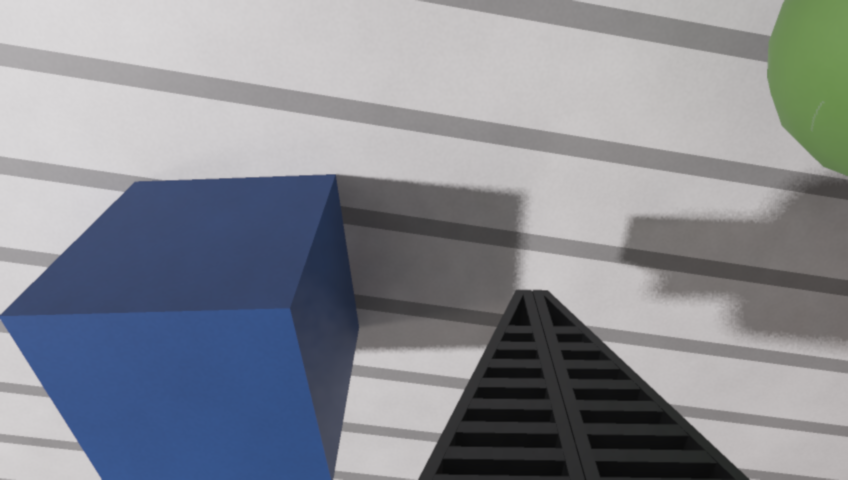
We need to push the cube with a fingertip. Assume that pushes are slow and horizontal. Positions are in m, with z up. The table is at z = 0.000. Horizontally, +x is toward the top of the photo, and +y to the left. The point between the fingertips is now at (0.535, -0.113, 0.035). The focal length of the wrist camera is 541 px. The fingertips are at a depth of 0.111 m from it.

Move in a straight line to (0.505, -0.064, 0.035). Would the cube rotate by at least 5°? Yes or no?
Yes

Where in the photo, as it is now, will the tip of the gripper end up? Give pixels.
(307, 409)

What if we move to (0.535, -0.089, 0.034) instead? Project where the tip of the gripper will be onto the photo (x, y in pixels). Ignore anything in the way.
(411, 310)

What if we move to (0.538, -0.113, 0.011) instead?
(514, 238)

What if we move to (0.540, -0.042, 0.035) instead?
(175, 292)

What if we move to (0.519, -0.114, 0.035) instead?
(522, 370)
